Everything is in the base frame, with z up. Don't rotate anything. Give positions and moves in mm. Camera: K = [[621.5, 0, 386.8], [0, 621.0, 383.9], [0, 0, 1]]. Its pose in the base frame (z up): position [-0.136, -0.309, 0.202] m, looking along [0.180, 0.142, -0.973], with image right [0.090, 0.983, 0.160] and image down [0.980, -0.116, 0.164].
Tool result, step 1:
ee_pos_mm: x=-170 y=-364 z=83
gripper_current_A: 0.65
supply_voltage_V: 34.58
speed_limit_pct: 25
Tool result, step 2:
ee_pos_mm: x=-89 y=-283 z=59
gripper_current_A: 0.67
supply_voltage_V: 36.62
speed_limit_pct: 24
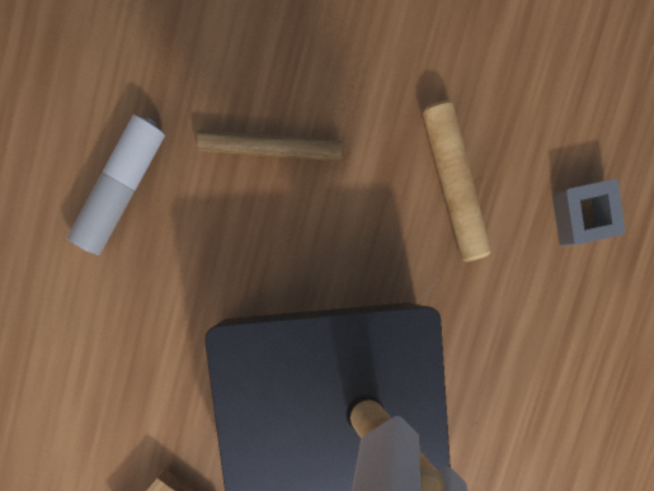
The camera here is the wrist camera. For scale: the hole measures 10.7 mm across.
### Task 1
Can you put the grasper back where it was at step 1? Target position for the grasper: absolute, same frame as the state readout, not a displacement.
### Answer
x=-170 y=-364 z=83

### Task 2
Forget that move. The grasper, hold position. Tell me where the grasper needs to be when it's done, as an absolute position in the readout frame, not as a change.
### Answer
x=-89 y=-283 z=59
